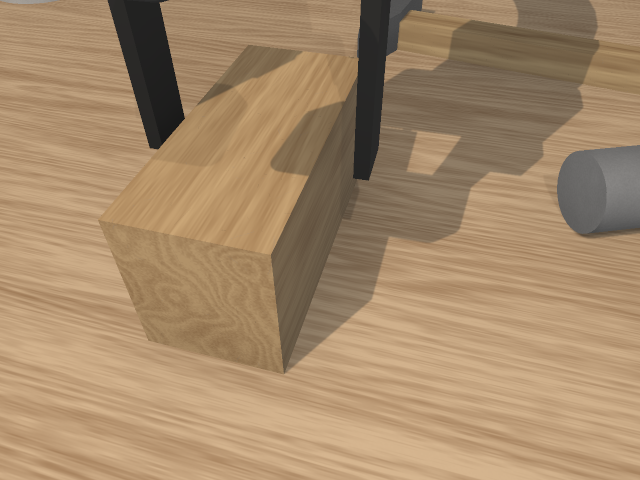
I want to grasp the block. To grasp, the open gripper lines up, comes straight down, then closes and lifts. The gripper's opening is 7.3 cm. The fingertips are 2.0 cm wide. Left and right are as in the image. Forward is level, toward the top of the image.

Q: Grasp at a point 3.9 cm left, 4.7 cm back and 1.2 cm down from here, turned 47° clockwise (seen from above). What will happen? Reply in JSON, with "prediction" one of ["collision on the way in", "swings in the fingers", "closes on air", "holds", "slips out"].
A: {"prediction": "slips out"}
